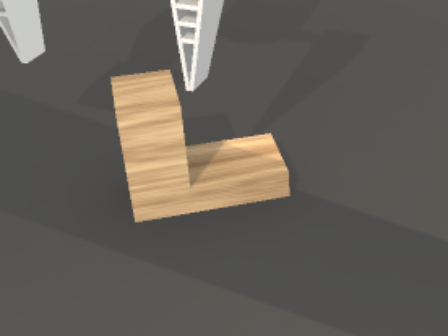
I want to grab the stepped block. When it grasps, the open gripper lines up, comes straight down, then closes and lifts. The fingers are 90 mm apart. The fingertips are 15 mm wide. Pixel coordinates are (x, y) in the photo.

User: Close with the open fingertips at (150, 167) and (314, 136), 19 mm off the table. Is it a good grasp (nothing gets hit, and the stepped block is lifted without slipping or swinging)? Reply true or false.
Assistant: false
